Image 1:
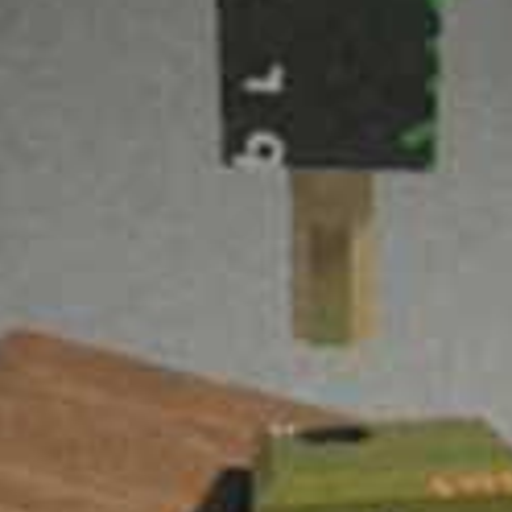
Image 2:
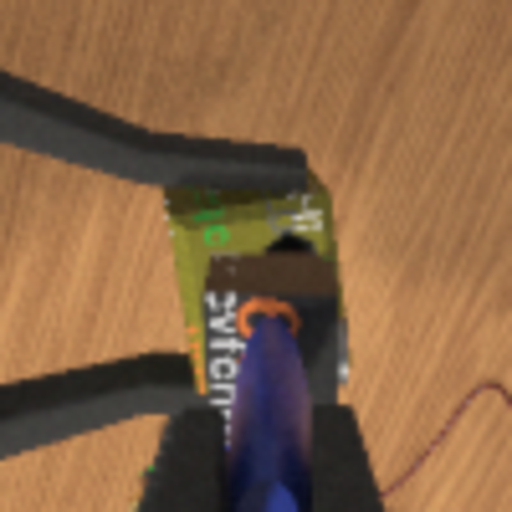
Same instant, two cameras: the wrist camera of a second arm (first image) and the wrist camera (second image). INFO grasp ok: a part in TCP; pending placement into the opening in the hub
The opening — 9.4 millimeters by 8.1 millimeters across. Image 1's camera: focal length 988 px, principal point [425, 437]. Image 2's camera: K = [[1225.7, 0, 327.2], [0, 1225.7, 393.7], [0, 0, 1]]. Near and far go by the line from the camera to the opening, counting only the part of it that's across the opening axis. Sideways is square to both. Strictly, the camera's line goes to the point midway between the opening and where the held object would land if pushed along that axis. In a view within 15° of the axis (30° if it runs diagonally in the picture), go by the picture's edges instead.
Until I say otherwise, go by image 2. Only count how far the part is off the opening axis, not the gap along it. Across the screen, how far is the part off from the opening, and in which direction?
4.0 mm to the left
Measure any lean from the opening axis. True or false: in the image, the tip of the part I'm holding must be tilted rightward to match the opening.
False
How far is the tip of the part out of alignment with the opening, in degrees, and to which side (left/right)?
8 degrees, right
